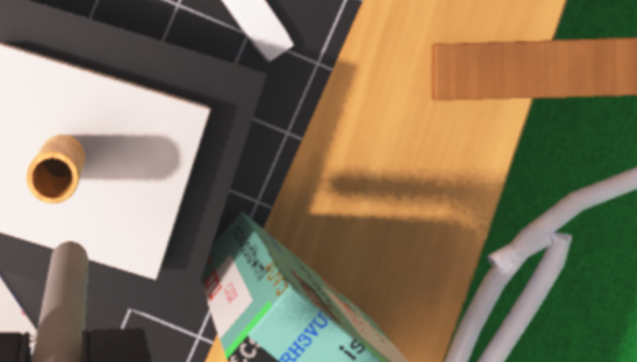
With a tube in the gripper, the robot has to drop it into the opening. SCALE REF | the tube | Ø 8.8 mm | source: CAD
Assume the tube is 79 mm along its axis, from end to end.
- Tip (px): x=69, y=258
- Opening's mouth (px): x=52, y=178
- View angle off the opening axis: 13.3°
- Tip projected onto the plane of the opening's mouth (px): x=73, y=244

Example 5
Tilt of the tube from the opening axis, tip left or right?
Left

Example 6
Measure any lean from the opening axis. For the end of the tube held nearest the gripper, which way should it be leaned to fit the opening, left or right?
left

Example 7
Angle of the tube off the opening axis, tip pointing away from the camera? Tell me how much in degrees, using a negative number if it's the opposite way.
-2.1

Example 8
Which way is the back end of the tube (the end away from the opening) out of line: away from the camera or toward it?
Away from the camera

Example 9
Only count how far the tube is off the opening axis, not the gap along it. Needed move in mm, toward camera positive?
14.8 mm

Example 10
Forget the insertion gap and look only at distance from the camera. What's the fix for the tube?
Move it toward the camera.
